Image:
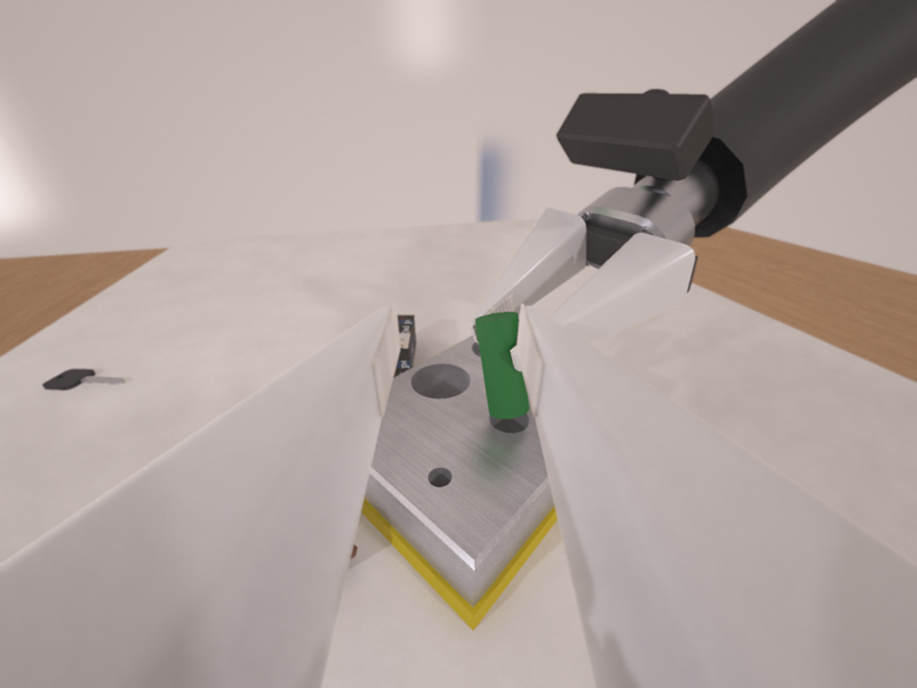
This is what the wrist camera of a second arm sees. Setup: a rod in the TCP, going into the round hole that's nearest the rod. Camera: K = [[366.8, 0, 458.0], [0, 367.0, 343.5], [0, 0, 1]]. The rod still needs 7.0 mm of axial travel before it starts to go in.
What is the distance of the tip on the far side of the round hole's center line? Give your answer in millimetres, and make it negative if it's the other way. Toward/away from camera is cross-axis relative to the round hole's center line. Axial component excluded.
-1.1
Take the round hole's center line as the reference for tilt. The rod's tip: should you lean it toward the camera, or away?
away
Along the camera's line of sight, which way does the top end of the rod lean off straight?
Away from the camera
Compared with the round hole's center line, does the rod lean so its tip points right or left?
right
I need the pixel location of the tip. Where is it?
[509, 409]
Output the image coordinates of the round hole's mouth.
[509, 418]
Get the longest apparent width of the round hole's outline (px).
41 px
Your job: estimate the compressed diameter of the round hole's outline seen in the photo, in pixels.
27 px
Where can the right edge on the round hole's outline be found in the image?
[529, 421]
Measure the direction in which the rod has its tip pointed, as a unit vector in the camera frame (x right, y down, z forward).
[0.16, 0.96, 0.25]
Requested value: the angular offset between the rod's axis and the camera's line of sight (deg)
65 degrees
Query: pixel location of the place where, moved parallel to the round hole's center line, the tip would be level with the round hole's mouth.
[508, 420]
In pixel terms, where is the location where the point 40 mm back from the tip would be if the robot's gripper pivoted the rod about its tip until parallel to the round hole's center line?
[514, 340]
